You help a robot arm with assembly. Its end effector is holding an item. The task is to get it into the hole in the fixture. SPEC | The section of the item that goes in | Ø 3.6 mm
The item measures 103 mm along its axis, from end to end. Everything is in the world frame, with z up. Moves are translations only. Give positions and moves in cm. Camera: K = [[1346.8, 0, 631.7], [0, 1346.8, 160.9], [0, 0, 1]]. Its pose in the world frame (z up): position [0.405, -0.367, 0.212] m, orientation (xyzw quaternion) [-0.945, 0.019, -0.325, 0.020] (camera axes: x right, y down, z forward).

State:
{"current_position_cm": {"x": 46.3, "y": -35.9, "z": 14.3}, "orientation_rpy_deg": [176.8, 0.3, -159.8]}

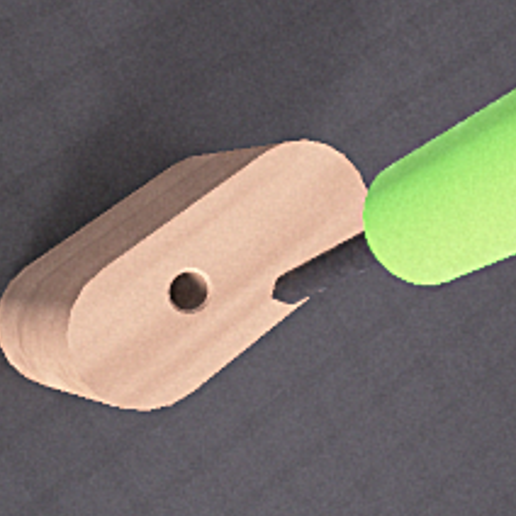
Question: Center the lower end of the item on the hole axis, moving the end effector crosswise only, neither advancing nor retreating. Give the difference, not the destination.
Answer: {"x": 0.0, "y": 0.0, "z": 0.0}
